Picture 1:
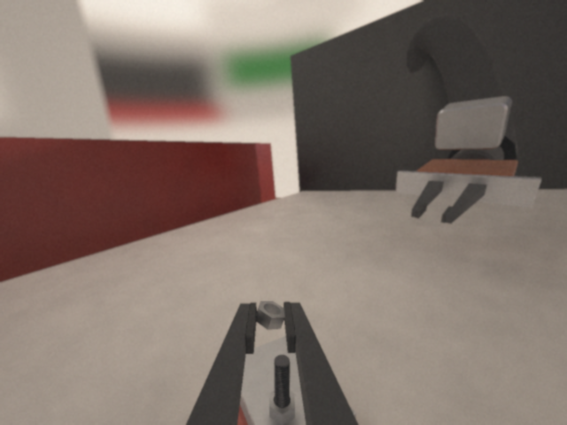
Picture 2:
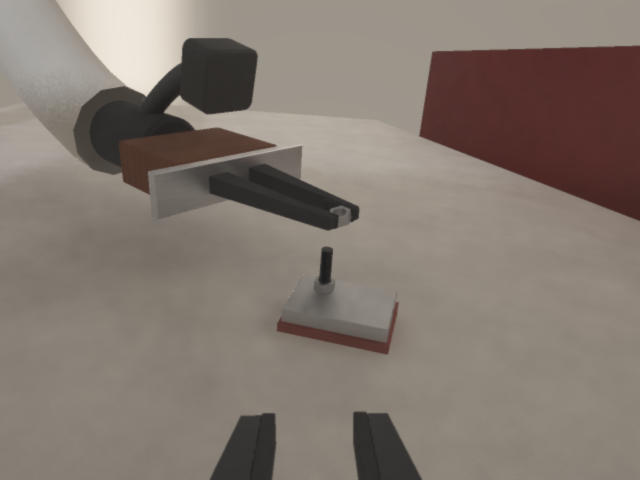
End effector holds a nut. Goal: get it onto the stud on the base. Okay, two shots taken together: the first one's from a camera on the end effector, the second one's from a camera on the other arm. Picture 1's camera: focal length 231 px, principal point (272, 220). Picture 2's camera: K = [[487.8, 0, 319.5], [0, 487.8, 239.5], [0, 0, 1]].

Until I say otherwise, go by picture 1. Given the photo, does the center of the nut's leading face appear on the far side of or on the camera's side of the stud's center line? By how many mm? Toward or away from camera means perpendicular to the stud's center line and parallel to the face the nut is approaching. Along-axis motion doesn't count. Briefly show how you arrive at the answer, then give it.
Picture 1: leading end at (268, 320), stud at (282, 360)
Picture 2: leading end at (340, 221), stud at (327, 248)
Let g be the gap along the axis, d the offset away from picture 1's camera, and s the offset to the right in picture 1
s ≈ -5.0 mm
In picture 1 it looks 12.3 mm out along the axis: 0.74 g + 0.67 d + 0.02 s = 12.3
In picture 2 it looks 13.8 mm out along the axis: 0.9 g - 0.28 d - 0.33 s = 13.8
Solving: g = 14.3 mm, d = 2.7 mm
So: 2.7 mm to the far side

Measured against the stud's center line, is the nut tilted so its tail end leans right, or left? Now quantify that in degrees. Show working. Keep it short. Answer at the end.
Leading end at (268, 320)
10 mm back along its center line: (276, 297)
If it were straight, that would be at (267, 295)
The difference has a component of 8.7 px right
At about 2.78 px/mm, that's 8.7 / 2.78 = 3.1 mm
Its tail end leans asin(3.1 / 10) = 18° that way, so its leading end points left
So: 18° right

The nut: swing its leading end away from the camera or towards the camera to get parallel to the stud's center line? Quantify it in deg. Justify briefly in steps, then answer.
Leading end at (268, 320)
10 mm back along its center line: (276, 297)
If it were straight, that would be at (267, 295)
The difference has a component of 0.1 px away from the camera
At about 1.44 px/mm, that's 0.1 / 1.44 = 0.1 mm
Its tail end leans asin(0.1 / 10) = 1° that way, so its leading end points towards the camera
So: 1° away
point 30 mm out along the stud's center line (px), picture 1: (281, 284)
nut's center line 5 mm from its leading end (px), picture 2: (339, 212)
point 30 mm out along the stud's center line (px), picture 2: (331, 190)
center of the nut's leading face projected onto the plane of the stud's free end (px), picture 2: (338, 247)
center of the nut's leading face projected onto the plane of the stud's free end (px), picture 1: (268, 354)

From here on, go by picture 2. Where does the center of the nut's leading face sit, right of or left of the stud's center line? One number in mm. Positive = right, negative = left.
+5.2
